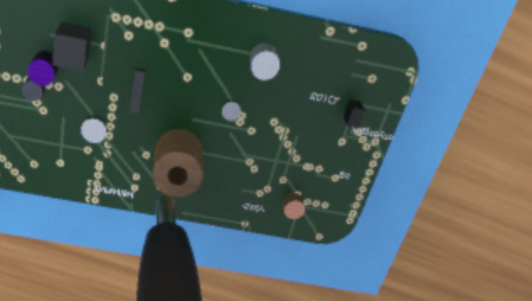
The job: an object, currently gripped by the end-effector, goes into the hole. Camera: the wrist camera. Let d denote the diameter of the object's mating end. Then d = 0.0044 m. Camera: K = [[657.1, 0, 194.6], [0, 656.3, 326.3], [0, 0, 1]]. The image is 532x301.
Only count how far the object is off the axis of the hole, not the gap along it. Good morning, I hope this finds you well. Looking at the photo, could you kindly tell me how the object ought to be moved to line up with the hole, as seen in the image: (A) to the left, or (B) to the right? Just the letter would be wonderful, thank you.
B

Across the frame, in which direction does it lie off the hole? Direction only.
left

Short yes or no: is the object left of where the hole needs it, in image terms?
Yes

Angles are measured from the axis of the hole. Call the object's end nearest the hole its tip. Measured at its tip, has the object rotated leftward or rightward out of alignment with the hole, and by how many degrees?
Leftward, 4°

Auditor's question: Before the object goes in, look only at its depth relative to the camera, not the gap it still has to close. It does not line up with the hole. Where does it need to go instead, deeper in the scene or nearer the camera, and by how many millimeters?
Nearer the camera, 1.6 mm

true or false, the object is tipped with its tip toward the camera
true
